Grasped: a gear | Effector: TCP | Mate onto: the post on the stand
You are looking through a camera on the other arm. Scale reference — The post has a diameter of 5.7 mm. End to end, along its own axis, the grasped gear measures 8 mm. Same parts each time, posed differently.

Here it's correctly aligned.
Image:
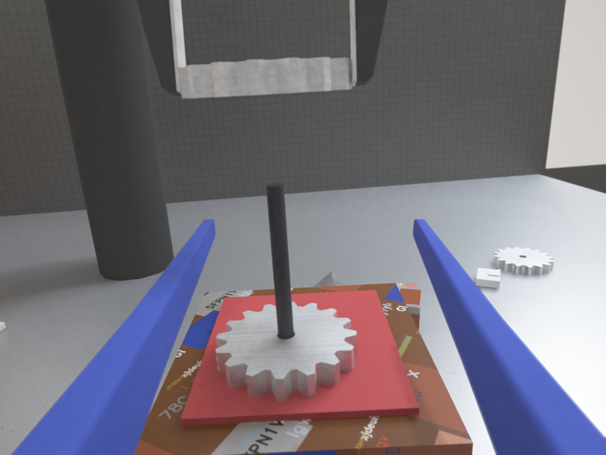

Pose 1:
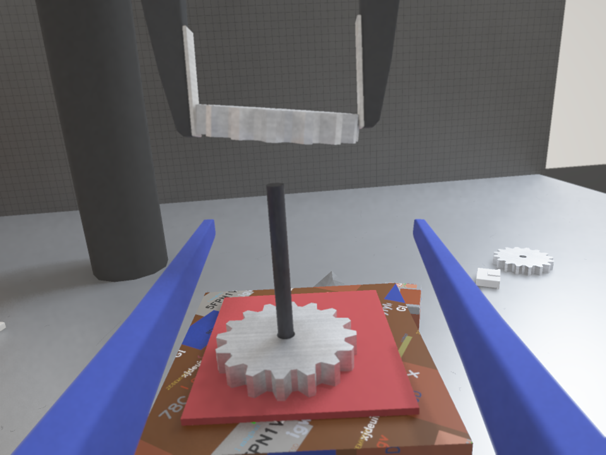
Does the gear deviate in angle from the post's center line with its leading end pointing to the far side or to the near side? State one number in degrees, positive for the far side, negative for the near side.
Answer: -2
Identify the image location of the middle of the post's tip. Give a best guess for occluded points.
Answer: (274, 184)

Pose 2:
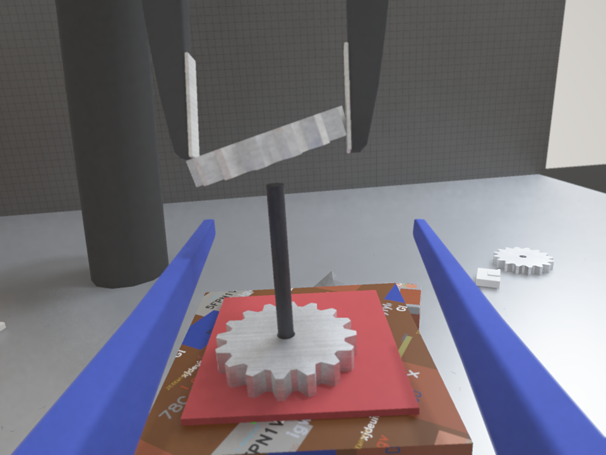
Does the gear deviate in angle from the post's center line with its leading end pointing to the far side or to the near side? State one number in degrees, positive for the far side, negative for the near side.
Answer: -5
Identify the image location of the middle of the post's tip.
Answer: (274, 184)

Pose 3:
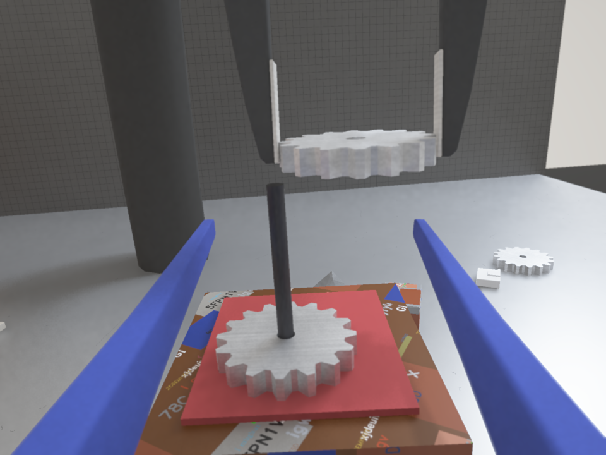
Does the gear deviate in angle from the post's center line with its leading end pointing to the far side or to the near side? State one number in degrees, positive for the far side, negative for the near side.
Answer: 0
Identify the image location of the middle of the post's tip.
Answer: (274, 184)

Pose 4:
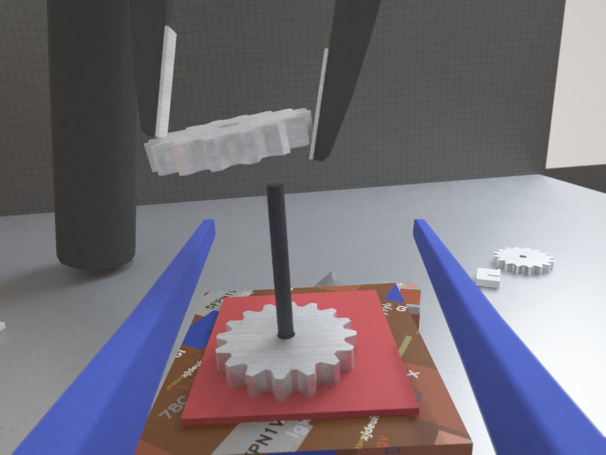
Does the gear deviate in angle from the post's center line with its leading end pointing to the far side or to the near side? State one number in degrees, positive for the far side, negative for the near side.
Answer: +2
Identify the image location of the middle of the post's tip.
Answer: (274, 184)

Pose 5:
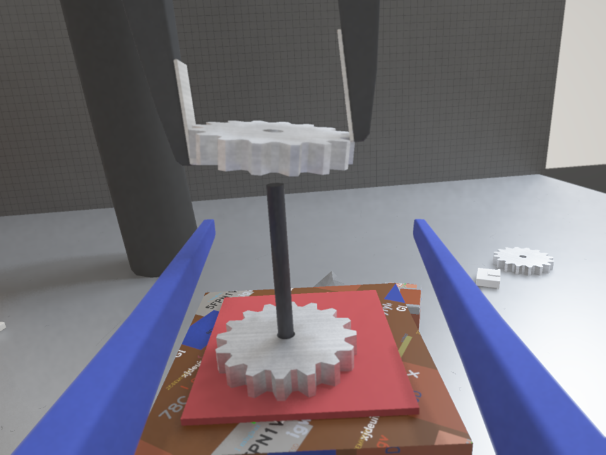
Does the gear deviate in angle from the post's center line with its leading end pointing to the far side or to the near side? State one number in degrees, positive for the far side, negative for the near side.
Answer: +3
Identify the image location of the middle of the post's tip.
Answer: (274, 184)

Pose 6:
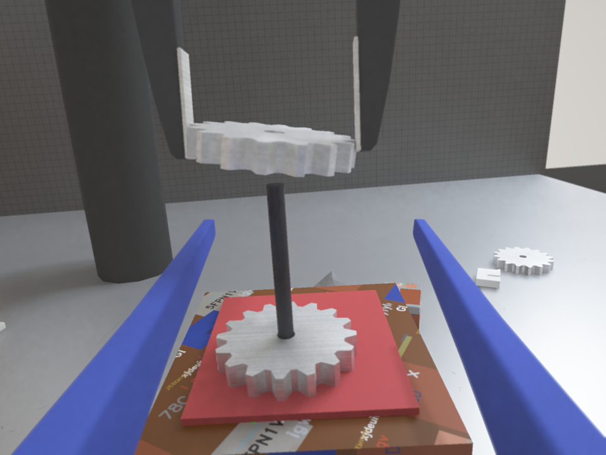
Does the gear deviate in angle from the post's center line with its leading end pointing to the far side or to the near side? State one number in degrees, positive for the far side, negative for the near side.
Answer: +1
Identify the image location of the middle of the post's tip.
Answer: (274, 184)

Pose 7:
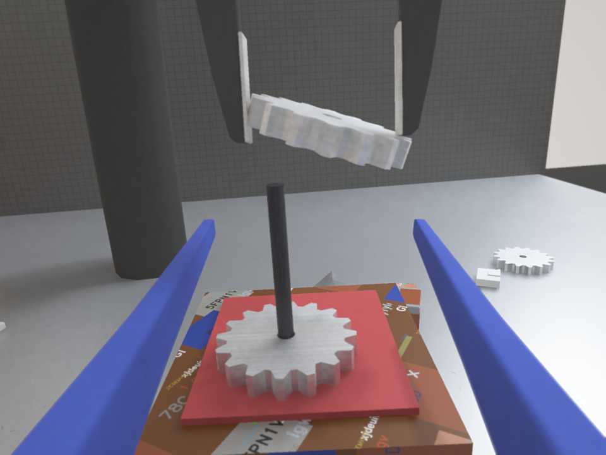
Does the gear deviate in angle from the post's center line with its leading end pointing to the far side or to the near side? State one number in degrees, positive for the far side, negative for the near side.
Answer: +2
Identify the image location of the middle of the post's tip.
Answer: (274, 184)
